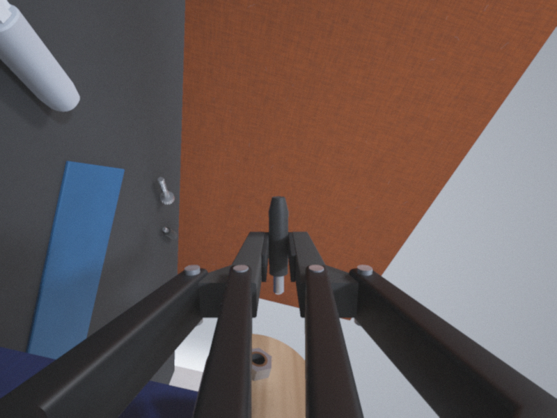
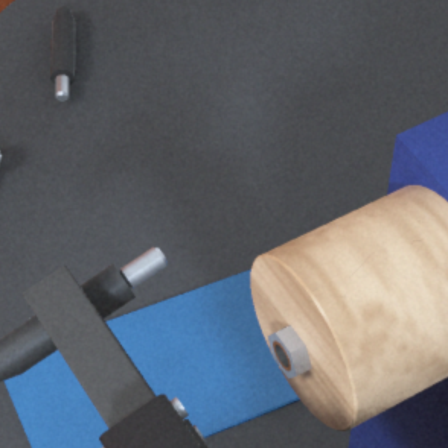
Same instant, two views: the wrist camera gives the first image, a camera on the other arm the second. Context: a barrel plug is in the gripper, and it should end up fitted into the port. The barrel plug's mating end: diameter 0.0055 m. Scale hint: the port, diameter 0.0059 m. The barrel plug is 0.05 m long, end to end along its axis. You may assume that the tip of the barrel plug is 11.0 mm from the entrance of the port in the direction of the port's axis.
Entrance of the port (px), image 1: (257, 358)
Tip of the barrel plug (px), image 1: (278, 292)
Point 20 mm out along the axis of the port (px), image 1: (270, 313)
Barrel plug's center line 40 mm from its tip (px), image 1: (278, 217)
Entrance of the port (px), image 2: (282, 355)
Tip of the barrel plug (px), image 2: (162, 254)
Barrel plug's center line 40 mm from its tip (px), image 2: (20, 349)
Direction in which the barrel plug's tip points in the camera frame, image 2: [0.82, -0.56, 0.11]
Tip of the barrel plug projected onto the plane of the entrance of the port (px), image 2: (203, 236)
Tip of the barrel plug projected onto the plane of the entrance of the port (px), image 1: (273, 311)

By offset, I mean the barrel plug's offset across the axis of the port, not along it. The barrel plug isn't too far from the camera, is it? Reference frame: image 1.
Yes, it is.

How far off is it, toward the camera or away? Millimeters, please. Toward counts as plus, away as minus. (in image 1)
-36 mm

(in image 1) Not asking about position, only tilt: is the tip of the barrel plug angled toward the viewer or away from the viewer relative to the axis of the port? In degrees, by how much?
Away, 2.8 degrees

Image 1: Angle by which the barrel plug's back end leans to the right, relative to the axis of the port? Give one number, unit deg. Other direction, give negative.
-14.7

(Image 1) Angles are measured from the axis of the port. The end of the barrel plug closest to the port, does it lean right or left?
It leans right.

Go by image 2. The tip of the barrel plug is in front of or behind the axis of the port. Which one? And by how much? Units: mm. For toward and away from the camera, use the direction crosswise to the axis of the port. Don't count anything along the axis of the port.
Behind, 14 mm

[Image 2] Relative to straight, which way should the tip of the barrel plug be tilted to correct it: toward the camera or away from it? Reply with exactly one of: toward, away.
away

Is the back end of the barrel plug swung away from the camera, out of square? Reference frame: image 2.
Yes
